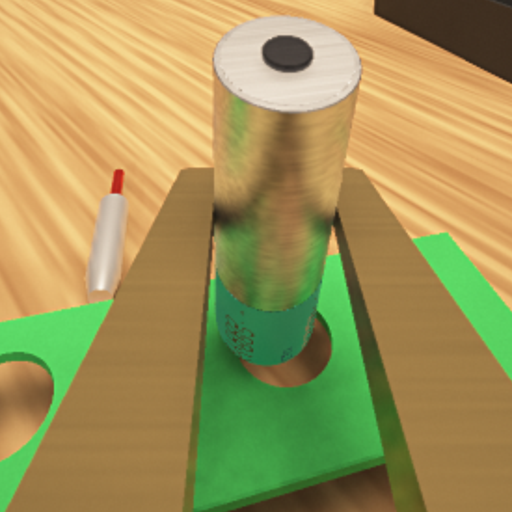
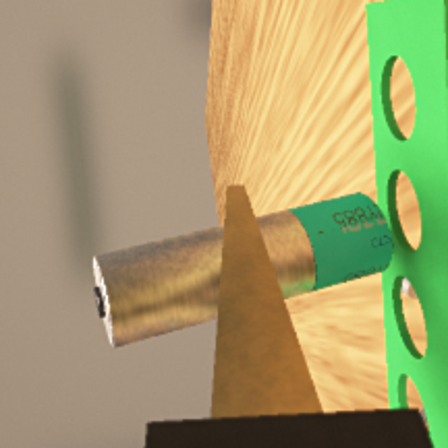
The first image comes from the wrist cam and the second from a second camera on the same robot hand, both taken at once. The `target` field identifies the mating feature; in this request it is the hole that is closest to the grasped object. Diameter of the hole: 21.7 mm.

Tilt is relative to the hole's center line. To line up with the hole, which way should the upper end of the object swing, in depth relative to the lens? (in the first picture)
Away from the lens

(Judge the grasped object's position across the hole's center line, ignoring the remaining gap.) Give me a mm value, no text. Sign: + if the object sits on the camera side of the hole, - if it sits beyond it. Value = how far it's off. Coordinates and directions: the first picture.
1.6

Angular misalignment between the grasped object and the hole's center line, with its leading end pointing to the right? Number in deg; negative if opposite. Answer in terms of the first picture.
-2
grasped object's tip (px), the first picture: [264, 311]
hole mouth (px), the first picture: [283, 337]
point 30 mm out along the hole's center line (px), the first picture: [287, 228]
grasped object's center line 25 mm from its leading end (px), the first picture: [270, 242]
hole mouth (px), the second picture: [402, 210]
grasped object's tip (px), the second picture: [368, 231]
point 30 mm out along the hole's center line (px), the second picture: [287, 224]
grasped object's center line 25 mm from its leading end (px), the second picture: [281, 254]
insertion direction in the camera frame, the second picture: [0.99, -0.11, 0.03]
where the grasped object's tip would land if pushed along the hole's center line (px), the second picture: [403, 227]
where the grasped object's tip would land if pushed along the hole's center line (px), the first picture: [264, 342]
